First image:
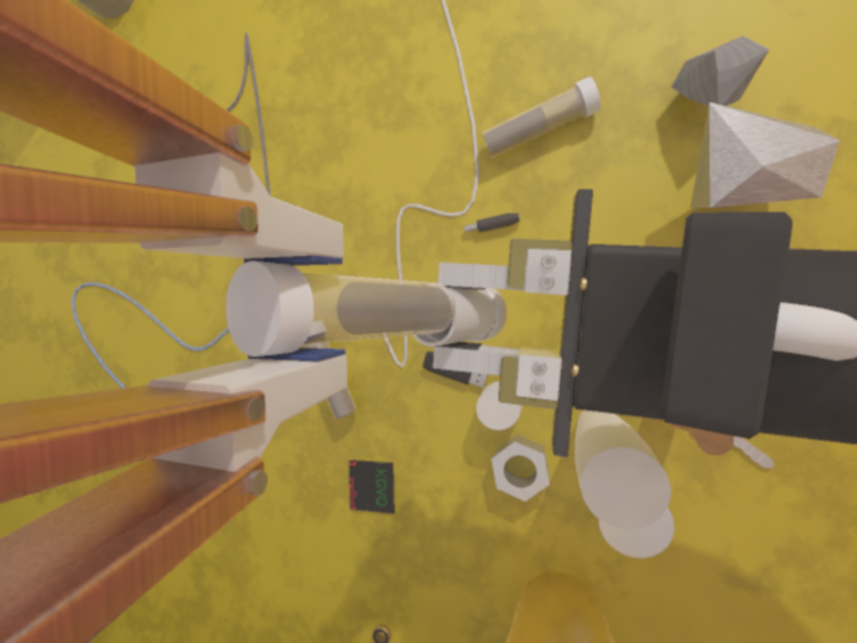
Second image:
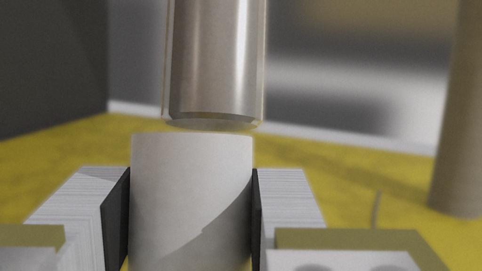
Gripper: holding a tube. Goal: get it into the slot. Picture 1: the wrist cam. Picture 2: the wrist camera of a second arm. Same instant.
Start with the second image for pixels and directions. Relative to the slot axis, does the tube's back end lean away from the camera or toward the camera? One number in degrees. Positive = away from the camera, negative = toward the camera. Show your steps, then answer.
Leading end at (211,125)
20 mm back along its center line: (216,27)
If it were straight, that would be at (213,26)
The difference has a component of 1.4 px away from the camera
At about 1.64 px/mm, that's 1.4 / 1.64 = 0.9 mm
Its back end leans asin(0.9 / 20) = 3° that way, so its leading end points toward the camera
So: 3
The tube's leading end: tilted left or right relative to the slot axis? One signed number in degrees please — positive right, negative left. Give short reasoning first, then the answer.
Leading end at (211,125)
20 mm back along its center line: (216,27)
If it were straight, that would be at (213,26)
The difference has a component of 2.5 px right
At about 4.98 px/mm, that's 2.5 / 4.98 = 0.5 mm
Its back end leans asin(0.5 / 20) = 1° that way, so its leading end points left
So: -1
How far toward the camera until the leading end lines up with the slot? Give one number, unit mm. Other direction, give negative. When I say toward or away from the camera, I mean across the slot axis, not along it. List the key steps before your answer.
The second image: leading end at (211,125), slot at (193,136)
The first image: leading end at (435,308), slot at (430,316)
Let g be the gap along the axis, d the offset away from the second image's camera, and s the offset to the right in the second image
s ≈ 3.7 mm
In the second image it looks 2.3 mm out along the axis: 1.0 g - 0.06 d = 2.3
In the first image it looks -2.3 mm out along the axis: 0.55 g + 0.83 d - 0.07 s = -2.3
Solving: g = 2.1 mm, d = -3.8 mm
So: -3.8
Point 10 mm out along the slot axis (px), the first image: (416,317)
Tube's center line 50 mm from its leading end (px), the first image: (344,308)
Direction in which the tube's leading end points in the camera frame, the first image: [0.59, -0.03, 0.81]
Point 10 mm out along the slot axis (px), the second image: (194,88)
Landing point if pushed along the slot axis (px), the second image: (211,135)
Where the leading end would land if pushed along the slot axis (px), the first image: (438,307)
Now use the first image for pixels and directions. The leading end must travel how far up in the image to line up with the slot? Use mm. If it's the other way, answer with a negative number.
-3.4
